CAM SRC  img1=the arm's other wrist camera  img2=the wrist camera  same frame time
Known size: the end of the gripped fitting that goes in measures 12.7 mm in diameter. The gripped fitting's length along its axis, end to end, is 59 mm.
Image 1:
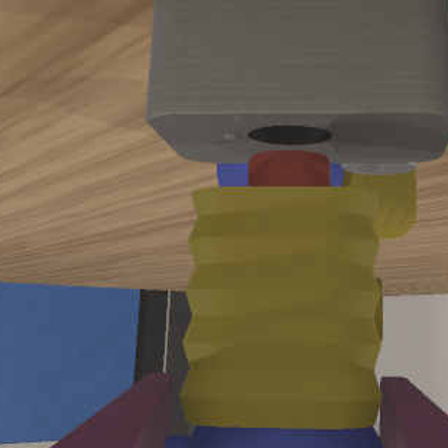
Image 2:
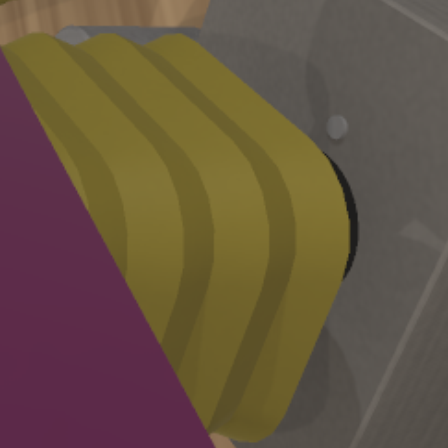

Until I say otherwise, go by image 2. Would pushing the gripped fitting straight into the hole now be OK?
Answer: Yes. It's lined up and straight, so guide it straight in.
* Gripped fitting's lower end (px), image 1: [289, 158]
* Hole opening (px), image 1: [290, 135]
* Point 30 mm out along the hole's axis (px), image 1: [286, 335]
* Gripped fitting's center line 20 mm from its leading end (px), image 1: [287, 290]
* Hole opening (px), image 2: [302, 219]
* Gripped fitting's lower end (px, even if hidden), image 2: [269, 222]
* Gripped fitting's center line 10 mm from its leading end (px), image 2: [171, 228]
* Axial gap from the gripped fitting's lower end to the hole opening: 3.7 mm
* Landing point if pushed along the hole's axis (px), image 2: [304, 220]
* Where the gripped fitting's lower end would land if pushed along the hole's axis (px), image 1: [289, 135]
